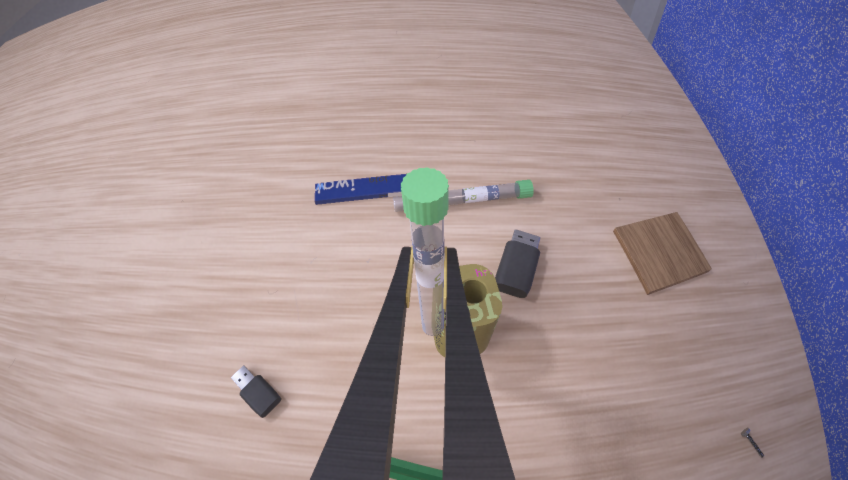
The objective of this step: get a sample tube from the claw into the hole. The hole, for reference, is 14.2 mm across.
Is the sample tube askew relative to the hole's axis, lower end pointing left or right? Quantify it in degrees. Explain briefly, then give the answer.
Lower end at x=433, y=326
50 mm back along its center line: x=430, y=278
If it were straight, that would be at x=435, y=278
The difference has a component of 5.6 px left
At about 2.5 px/mm, that's 5.6 / 2.5 = 2.2 mm
Its back end leans asin(2.2 / 50) = 3° that way, so its lower end points right
=> 3° right
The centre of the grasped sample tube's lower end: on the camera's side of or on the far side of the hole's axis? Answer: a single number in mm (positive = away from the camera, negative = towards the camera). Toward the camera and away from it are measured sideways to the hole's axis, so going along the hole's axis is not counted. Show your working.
Lower end at x=433, y=326, hole at x=473, y=290
Gap along the axis ≈ 0.4 mm
Pushed straight in, it lands at x=433, y=326
Its miss has a component of 41.6 px towards the camera
Scale that way ≈ 1.75 px/mm
Offset = 41.6 / 1.75 = 23.8 mm
=> -23.8
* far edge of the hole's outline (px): x=475, y=279
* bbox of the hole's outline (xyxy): [460, 279, 486, 302]
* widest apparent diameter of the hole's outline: 27 px
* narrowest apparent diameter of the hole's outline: 23 px
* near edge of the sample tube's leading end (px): x=431, y=335
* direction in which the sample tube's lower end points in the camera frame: [0.04, 0.56, 0.83]
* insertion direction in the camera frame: [0.00, 0.56, 0.83]
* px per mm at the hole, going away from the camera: 1.7
